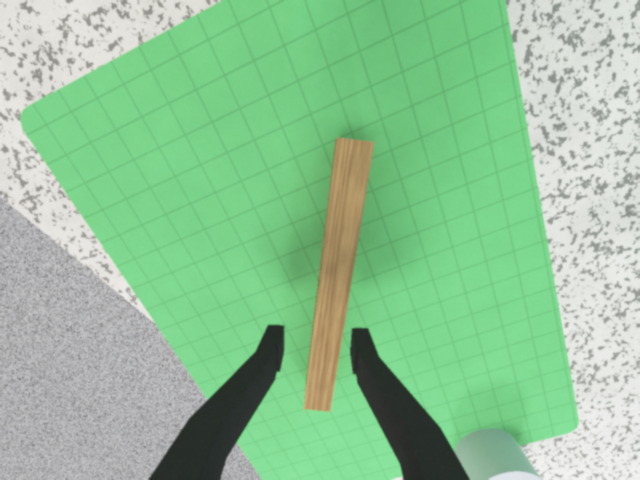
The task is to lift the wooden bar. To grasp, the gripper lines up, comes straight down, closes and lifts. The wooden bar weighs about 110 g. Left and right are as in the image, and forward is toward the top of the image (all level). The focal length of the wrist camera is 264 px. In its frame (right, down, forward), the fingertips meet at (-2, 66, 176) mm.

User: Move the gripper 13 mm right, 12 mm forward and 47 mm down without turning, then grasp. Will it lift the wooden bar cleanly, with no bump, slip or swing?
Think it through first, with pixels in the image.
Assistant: Open fingertips: (308, 288) and (361, 290)
Their height above the table: 19 mm
Way in: clear.
The fingers overlap it by 12 mm from their tips.
Width at the pads: 25 mm
Once gripped, the pads press on it head-on.
Weight: about 110 g
Center of mass: (332, 288), 1 mm horizontally from the middle of where it's gripped
The pads can hold that.
Answer: Yes.
